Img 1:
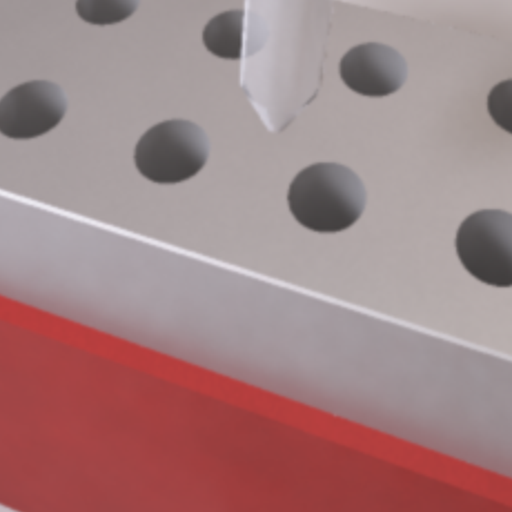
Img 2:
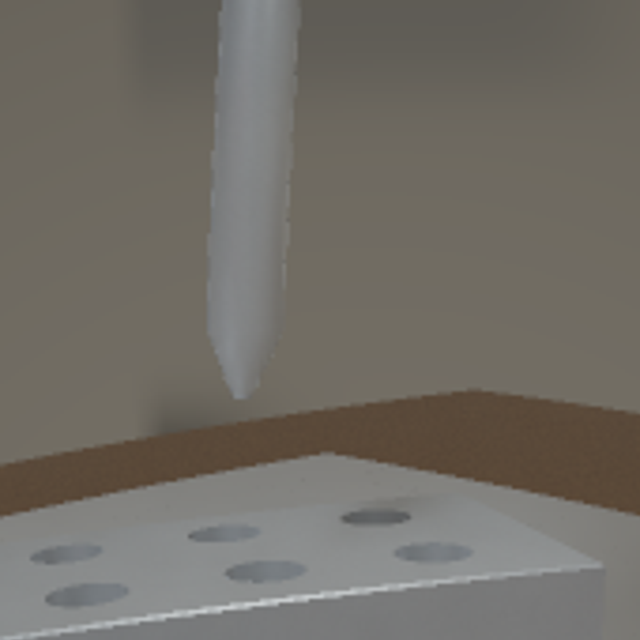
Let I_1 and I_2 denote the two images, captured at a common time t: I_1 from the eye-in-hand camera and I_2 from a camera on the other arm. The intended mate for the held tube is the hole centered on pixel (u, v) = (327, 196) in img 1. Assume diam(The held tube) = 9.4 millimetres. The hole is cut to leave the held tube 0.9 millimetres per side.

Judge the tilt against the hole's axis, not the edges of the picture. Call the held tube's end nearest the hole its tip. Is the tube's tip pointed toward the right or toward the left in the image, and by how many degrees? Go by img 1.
Toward the left, 6°
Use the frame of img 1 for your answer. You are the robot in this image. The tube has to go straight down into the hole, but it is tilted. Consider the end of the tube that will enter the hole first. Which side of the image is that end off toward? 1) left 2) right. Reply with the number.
1
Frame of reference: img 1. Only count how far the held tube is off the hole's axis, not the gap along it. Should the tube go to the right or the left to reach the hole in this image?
The right
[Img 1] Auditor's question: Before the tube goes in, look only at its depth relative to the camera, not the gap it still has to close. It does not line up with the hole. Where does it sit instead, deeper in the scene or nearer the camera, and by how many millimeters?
Nearer the camera, 6.2 mm
